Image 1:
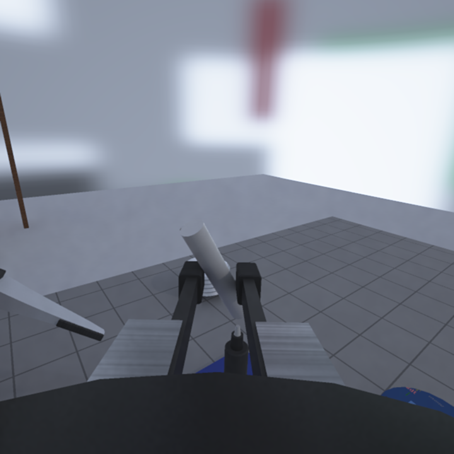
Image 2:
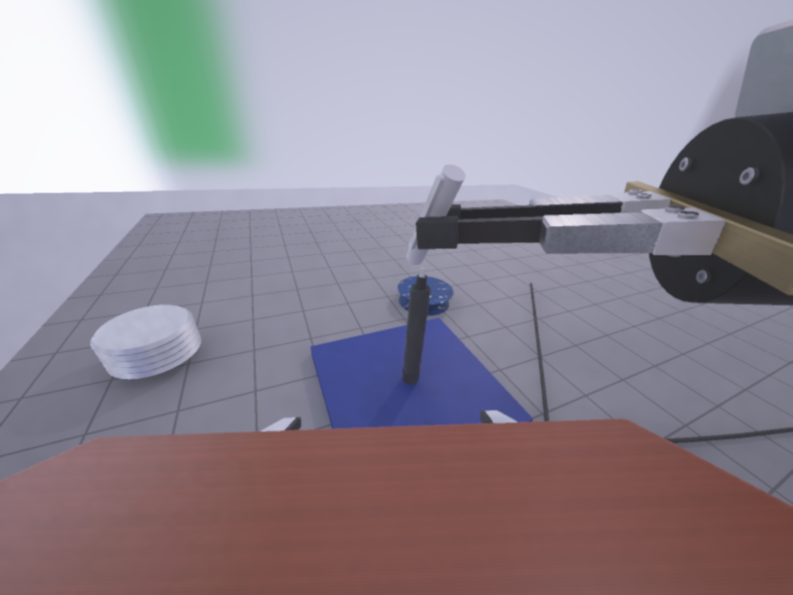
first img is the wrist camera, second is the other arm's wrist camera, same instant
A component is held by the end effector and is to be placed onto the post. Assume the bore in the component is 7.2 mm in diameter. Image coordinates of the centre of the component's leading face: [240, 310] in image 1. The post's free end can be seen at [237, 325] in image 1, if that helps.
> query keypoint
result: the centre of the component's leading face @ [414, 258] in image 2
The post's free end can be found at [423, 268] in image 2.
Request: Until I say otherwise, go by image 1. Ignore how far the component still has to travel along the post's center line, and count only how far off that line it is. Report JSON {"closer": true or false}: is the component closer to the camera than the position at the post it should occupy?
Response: {"closer": false}
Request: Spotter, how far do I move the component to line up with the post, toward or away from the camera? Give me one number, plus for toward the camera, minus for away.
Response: +5.4 mm
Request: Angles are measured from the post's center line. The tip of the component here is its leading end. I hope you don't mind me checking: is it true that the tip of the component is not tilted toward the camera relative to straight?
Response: Yes
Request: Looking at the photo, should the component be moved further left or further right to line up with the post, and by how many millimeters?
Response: Further left, 0.8 mm
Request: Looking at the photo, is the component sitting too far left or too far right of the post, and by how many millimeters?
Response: Too far right, 0.8 mm
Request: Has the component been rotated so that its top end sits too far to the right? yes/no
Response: no
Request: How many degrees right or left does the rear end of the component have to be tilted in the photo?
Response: 21° right.
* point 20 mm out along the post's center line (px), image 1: [239, 289]
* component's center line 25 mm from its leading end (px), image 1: [220, 277]
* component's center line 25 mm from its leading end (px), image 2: [429, 225]
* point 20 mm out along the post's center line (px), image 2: [427, 233]
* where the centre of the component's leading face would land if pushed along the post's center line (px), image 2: [413, 265]
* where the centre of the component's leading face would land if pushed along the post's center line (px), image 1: [239, 318]
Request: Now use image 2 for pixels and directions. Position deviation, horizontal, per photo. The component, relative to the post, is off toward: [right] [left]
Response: Left
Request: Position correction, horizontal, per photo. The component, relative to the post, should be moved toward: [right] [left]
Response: Right
